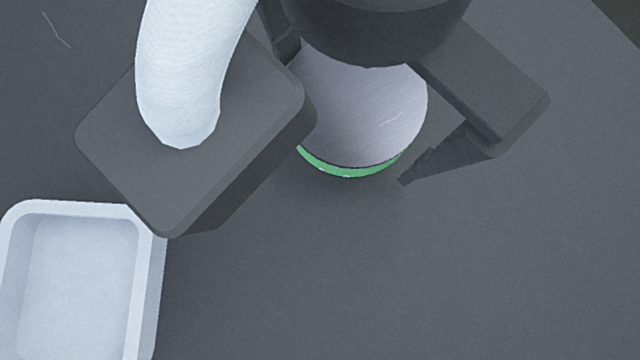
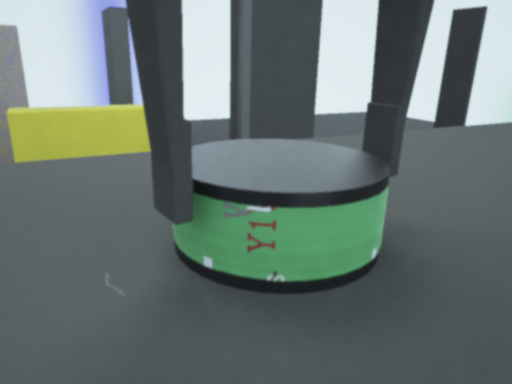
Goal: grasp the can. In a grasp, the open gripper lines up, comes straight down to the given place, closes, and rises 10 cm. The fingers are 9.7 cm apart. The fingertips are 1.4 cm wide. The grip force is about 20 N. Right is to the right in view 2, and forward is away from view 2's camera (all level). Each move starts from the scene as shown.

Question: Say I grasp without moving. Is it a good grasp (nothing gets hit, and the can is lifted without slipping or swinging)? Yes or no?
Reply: Yes

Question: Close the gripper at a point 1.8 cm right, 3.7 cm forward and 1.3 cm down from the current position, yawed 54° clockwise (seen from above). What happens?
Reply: A finger catches its edge, and pushes it aside.

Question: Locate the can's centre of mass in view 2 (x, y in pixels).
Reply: (277, 200)
